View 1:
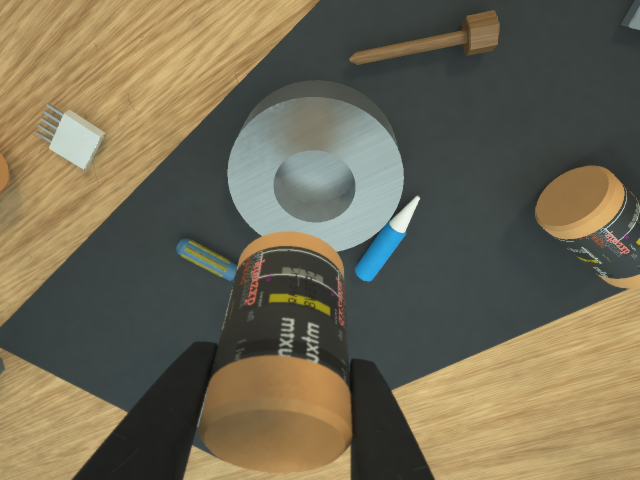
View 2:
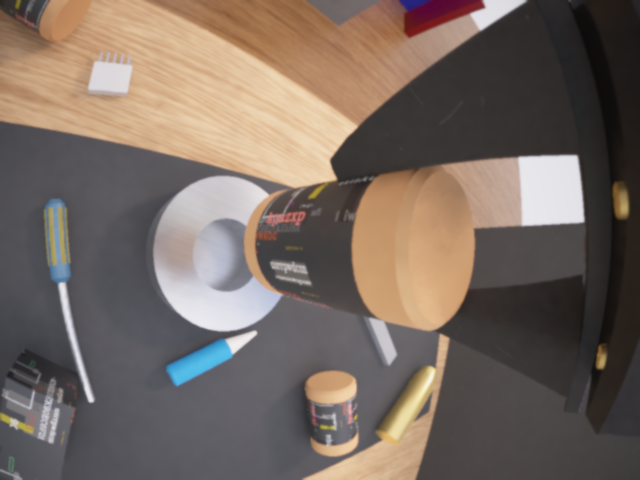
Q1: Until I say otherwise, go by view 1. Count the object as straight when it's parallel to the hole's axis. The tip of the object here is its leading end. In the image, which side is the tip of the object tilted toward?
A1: Left
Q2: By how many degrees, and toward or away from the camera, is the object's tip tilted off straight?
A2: 3 degrees, toward the camera.
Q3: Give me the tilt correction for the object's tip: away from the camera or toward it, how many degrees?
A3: Away from the camera, 3°
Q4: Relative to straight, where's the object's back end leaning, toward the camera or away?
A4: It's leaning away from the camera.
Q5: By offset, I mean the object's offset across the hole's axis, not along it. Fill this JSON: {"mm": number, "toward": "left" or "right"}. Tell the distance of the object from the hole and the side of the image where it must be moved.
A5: {"mm": 6, "toward": "right"}
